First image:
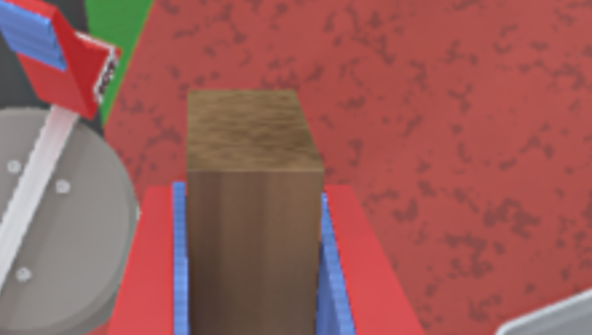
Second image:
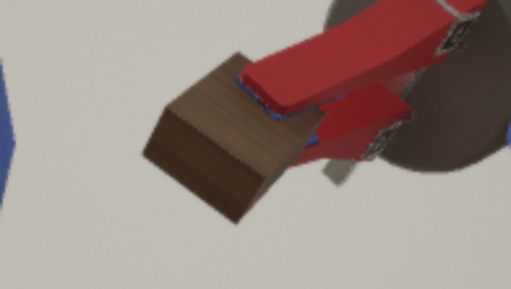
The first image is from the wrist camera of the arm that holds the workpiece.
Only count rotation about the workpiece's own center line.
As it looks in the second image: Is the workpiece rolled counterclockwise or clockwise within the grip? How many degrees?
0°
